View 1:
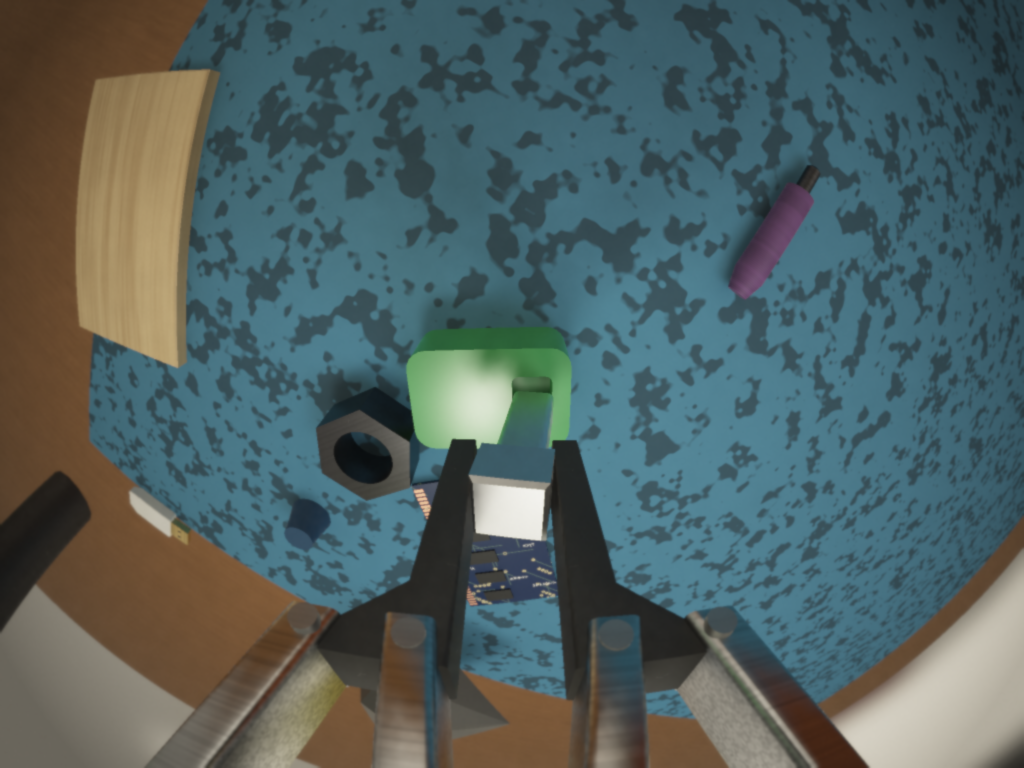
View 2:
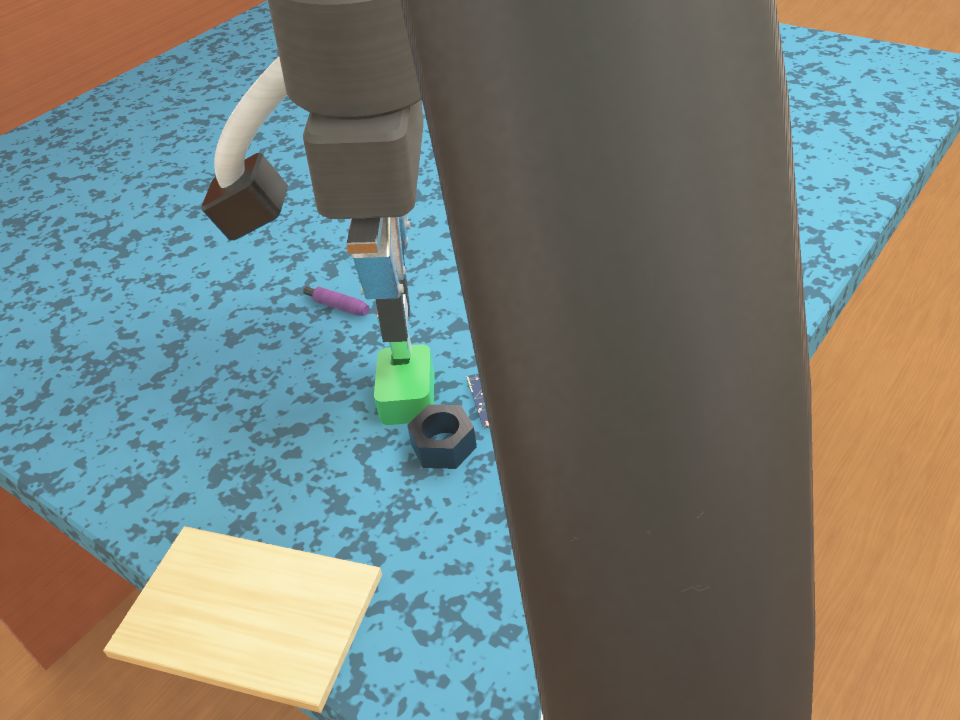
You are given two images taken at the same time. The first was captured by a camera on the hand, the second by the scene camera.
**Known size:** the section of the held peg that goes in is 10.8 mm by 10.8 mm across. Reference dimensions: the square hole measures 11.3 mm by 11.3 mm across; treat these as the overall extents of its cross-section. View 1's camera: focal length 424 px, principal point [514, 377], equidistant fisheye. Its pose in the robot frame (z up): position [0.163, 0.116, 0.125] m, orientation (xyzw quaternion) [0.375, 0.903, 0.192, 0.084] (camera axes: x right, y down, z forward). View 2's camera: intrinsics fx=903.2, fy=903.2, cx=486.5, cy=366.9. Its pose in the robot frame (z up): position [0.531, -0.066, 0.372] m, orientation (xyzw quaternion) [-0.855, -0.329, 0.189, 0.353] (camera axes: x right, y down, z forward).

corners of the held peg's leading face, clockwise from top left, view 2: [393, 345], [411, 343], [411, 358], [392, 359]
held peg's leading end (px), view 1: [533, 409]
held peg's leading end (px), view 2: [402, 351]
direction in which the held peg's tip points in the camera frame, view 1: [0.15, -0.41, 0.90]

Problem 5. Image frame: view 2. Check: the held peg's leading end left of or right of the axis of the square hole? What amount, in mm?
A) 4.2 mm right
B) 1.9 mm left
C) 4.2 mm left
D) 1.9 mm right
D
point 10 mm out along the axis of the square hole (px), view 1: [533, 412]
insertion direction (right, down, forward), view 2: [0.09, 0.73, 0.68]
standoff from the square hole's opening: 5.1 mm
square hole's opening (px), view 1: [532, 395]
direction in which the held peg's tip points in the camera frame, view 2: [0.08, 0.62, 0.78]
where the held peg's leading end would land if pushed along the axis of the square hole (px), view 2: [403, 358]
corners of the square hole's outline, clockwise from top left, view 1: [511, 377], [552, 376], [551, 412], [512, 413]

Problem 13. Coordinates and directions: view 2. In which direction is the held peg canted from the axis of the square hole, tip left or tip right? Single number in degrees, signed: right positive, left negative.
1
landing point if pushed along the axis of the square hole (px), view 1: [532, 401]
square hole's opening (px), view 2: [400, 358]
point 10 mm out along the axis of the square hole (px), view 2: [397, 345]
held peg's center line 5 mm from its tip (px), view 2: [400, 346]

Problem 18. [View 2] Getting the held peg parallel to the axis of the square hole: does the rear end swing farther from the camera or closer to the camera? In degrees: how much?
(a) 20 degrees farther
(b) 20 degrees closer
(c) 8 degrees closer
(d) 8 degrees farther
d

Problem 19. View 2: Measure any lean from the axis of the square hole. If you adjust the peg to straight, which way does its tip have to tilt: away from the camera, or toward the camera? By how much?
Toward the camera, 8 degrees
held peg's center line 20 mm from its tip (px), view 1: [523, 451]
